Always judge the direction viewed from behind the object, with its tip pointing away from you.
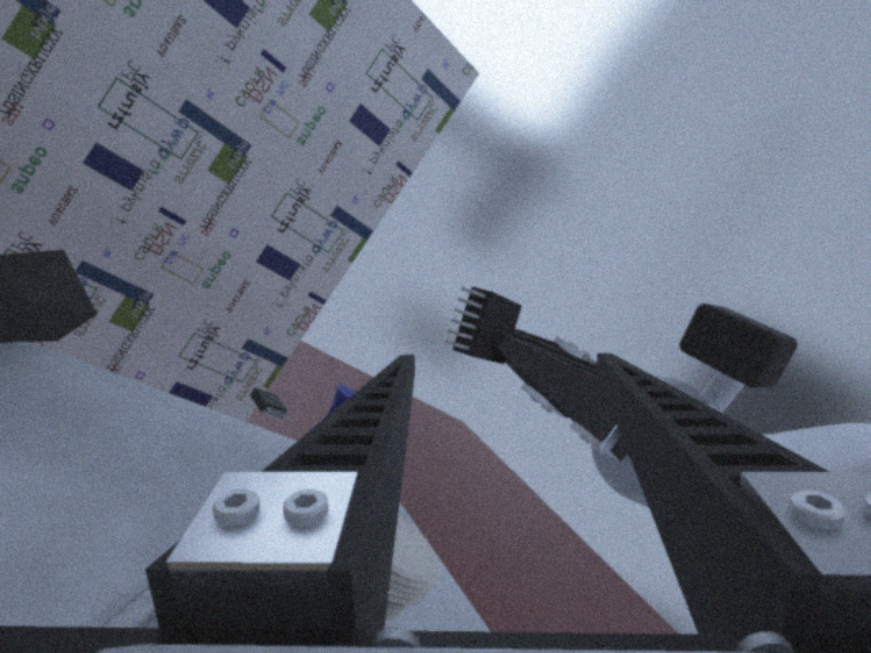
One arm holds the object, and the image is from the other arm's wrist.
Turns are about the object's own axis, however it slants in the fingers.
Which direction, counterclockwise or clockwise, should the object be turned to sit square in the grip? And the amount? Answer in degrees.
counterclockwise, 16°
